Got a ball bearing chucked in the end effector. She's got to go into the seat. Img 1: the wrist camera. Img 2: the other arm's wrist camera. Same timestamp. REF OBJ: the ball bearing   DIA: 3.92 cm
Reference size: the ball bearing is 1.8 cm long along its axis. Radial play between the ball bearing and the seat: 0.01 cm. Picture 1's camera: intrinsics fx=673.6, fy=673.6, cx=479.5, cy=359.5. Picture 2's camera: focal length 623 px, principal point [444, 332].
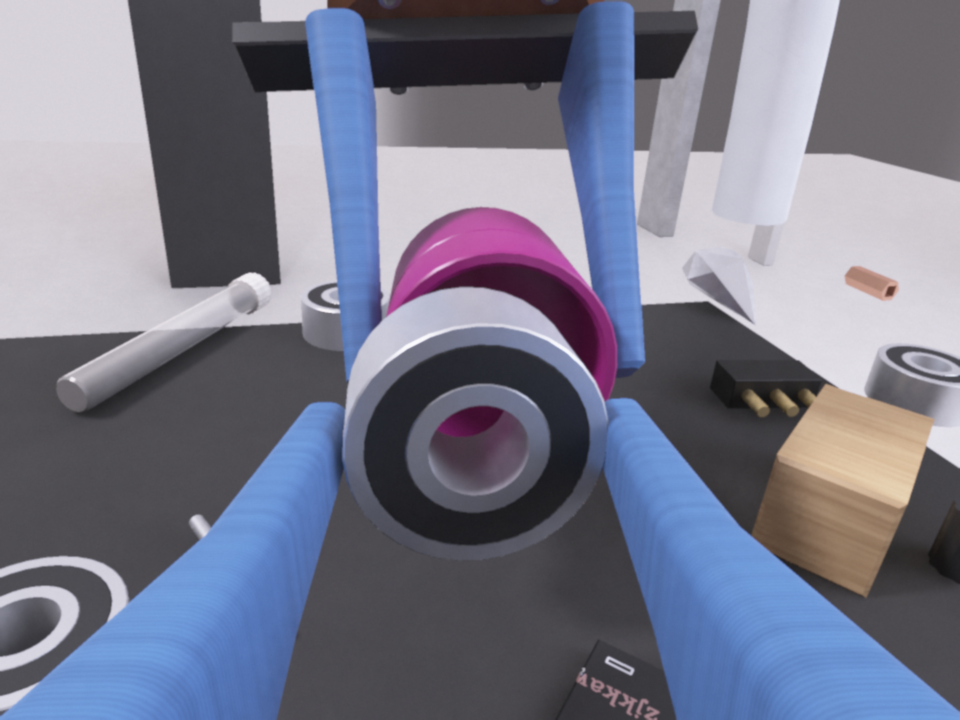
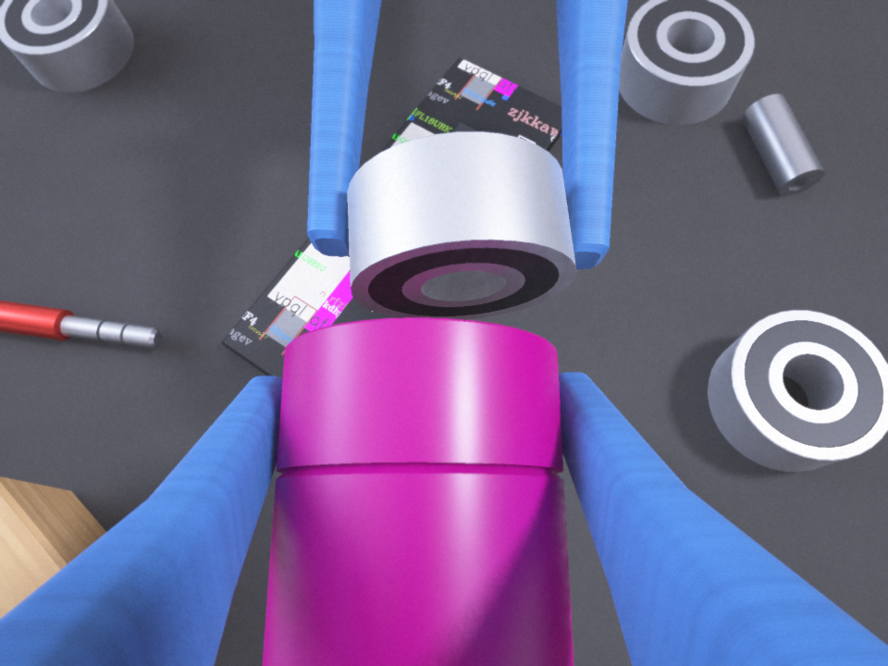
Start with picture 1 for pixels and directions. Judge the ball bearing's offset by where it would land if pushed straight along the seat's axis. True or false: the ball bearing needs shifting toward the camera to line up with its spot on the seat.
False
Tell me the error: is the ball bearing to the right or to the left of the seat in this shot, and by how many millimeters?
To the left, 7.1 millimeters
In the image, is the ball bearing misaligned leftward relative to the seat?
Yes
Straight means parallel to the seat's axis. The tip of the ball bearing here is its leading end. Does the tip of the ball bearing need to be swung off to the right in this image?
Yes.
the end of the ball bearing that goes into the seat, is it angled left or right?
left
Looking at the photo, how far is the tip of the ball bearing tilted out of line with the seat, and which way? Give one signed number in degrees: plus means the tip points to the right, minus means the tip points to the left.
-4°
